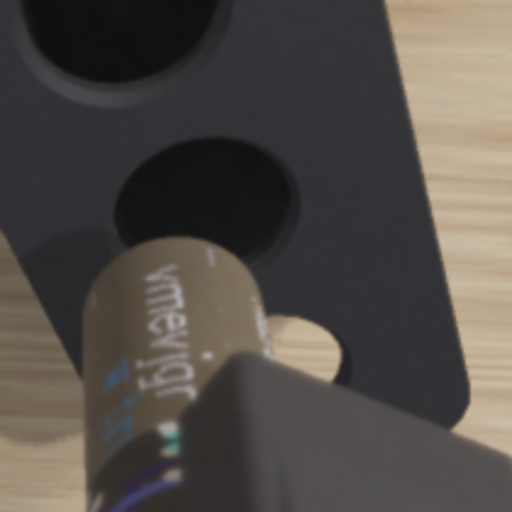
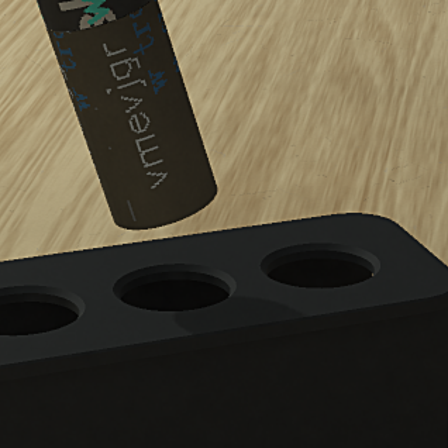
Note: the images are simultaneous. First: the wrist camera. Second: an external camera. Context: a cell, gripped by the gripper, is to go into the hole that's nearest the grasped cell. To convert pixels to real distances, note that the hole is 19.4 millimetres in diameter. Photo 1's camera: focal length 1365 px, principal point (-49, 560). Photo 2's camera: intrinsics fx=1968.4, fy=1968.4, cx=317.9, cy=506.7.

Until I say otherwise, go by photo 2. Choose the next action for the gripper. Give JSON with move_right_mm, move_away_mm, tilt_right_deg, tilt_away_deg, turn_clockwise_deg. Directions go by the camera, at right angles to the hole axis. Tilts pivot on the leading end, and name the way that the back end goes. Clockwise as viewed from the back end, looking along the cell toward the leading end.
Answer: {"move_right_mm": 0.8, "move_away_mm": 4.7, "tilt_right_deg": 15, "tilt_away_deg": 1, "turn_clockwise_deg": 0}
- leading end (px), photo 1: (171, 319)
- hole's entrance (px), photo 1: (202, 218)
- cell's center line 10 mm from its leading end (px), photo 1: (177, 366)
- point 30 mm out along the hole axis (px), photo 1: (232, 413)
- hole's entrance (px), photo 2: (174, 286)
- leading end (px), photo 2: (166, 206)
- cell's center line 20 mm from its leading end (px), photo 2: (129, 95)
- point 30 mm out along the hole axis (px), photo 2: (167, 119)
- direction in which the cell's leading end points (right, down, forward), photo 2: [0.26, 0.82, 0.50]
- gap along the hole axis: 1.66 cm
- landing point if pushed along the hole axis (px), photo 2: (170, 297)
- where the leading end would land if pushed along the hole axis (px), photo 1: (158, 217)
